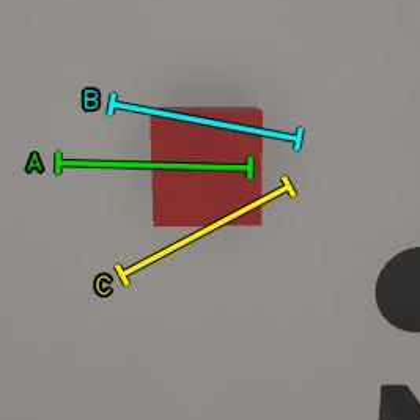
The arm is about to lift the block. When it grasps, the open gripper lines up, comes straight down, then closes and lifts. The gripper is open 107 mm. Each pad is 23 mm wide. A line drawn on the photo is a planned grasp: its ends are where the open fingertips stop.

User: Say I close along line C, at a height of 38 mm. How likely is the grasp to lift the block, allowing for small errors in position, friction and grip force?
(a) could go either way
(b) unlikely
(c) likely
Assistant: b
